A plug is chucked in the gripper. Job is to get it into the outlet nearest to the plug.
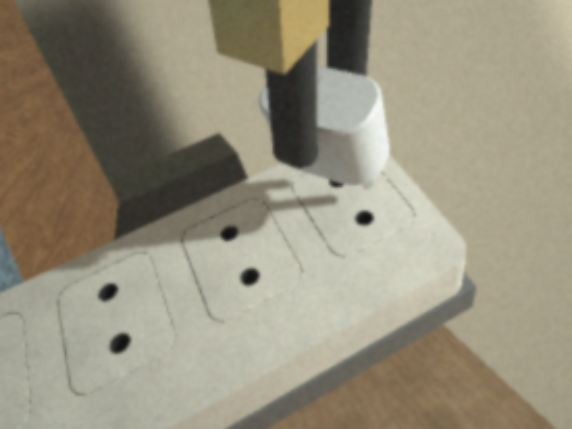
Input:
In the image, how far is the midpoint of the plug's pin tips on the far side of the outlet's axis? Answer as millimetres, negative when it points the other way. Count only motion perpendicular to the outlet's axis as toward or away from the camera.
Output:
4.4
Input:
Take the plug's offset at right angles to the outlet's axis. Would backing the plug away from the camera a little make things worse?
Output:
Yes
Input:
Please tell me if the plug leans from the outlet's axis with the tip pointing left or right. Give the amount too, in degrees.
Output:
4° right
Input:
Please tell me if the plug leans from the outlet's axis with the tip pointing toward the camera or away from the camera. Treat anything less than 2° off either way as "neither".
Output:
away
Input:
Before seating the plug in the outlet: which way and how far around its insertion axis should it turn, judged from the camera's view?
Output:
clockwise 36°
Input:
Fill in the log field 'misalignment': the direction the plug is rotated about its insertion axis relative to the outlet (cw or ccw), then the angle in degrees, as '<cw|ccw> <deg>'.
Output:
ccw 36
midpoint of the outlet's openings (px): (350, 198)
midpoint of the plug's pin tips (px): (341, 177)
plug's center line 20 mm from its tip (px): (331, 142)
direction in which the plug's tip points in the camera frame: [0.19, 0.59, 0.78]
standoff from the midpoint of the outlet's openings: 6.9 mm
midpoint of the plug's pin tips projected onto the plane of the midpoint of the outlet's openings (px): (343, 189)
